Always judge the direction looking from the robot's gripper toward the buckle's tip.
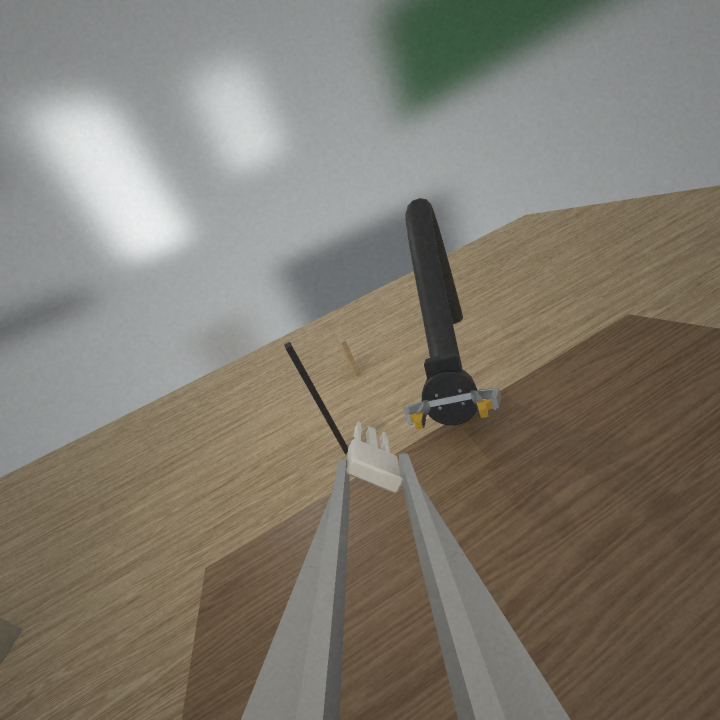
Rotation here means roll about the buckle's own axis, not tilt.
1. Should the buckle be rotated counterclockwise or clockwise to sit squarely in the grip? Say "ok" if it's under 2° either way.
Counterclockwise
